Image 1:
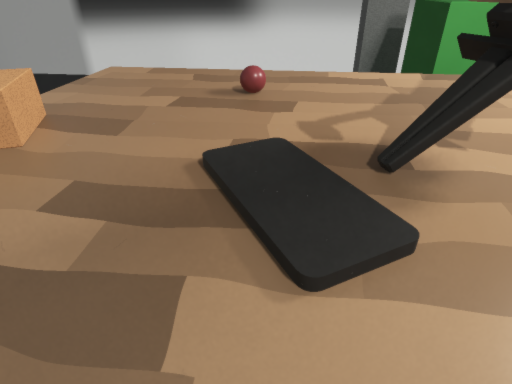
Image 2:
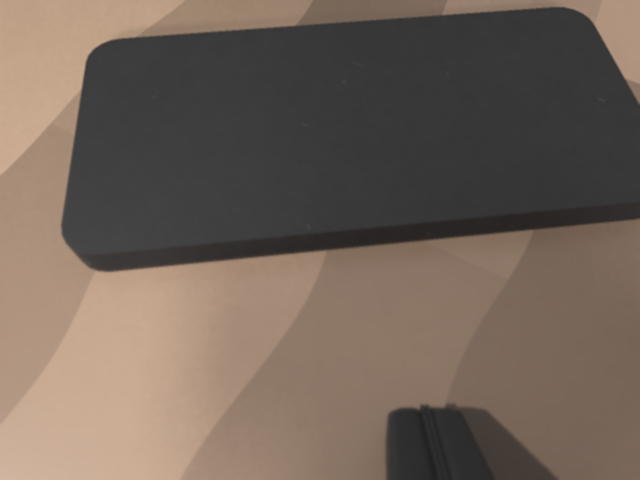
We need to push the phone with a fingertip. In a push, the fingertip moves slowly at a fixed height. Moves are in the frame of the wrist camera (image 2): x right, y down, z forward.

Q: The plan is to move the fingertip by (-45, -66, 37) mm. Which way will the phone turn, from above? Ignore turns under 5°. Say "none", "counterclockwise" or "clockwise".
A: clockwise

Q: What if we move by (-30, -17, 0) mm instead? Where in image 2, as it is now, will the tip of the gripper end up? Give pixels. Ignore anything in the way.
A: (274, 340)
